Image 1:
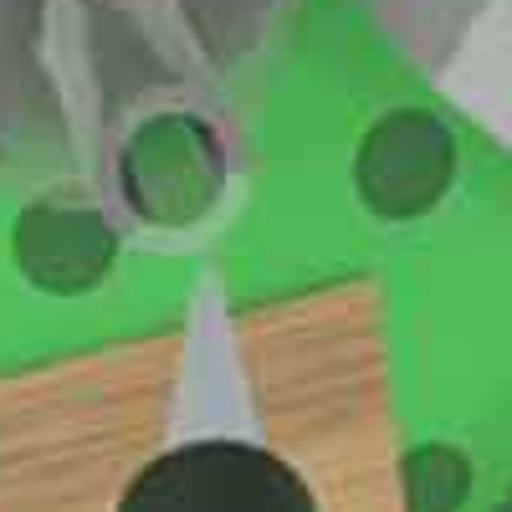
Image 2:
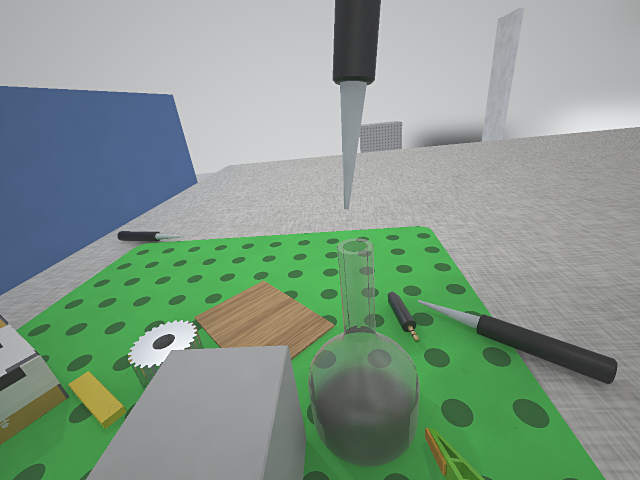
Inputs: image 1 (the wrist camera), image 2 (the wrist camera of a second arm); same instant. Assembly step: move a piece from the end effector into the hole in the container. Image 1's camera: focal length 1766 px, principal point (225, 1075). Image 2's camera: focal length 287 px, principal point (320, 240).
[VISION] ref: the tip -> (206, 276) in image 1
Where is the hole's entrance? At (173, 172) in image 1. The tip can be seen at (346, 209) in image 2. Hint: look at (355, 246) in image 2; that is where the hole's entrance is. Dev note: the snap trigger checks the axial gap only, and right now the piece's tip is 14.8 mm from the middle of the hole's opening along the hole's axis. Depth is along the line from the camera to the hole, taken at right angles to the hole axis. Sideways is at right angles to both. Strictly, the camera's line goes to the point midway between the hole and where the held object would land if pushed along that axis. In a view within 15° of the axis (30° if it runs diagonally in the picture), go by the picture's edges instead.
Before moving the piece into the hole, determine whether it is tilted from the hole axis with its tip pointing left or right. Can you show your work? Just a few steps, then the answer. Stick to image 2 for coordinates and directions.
Tip at (346, 209)
50 mm back along its center line: (354, 58)
If it were straight, that would be at (336, 56)
The difference has a component of 18.1 px right
At about 3.19 px/mm, that's 18.1 / 3.19 = 5.7 mm
Its tail end leans asin(5.7 / 50) = 7° that way, so its tip points left
Final answer: Left
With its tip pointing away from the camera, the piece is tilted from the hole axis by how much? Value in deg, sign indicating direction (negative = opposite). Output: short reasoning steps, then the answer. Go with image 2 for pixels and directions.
If it were straight, the piece would be seen about 71° from end-on
It's seen about 76° from end-on
Its tail end leans 76 - 71 = 5° farther from the camera, so its tip points closer to the camera
Final answer: -5
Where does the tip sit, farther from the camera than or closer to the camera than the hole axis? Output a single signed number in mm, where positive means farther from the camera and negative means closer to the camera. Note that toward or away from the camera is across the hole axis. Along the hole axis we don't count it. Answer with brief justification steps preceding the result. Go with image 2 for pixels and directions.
Image 2: tip at (346, 209), hole at (355, 246)
Image 1: tip at (206, 276), hole at (173, 172)
Let g be the gap along the axis, d the offset away from image 2's camera, and s the offset to the right in image 2
s ≈ -2.5 mm
In image 2 it looks 14.3 mm out along the axis: 0.89 g + 0.45 d + 0.01 s = 14.3
In image 1 it looks -1.0 mm across the axis (right is positive): -0.87 d - 0.49 s = -1.0
Solving: g = 14.8 mm, d = 2.6 mm
Final answer: +2.6
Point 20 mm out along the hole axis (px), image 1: (211, 256)
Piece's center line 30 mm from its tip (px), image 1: (213, 441)
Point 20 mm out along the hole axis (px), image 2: (352, 197)
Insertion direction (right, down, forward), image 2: [0.10, 0.90, 0.42]
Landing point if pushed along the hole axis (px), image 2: (348, 243)
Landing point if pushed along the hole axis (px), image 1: (179, 213)
